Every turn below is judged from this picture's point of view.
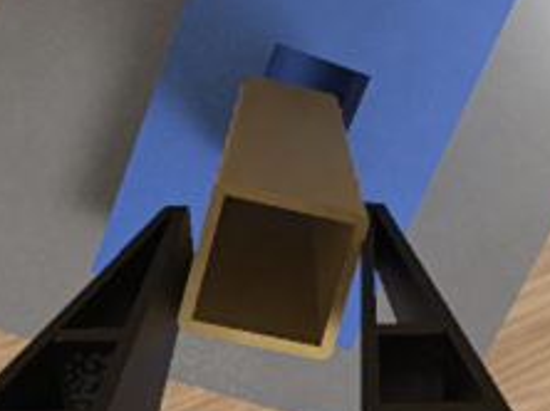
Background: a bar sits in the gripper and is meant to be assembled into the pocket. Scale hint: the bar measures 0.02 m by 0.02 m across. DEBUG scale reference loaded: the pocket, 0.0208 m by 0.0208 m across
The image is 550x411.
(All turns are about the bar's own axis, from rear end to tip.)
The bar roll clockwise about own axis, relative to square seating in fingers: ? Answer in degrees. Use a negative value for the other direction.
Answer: 16
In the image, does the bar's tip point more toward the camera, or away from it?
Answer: Away
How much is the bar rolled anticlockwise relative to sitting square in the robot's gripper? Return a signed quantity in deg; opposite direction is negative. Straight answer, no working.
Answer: -16
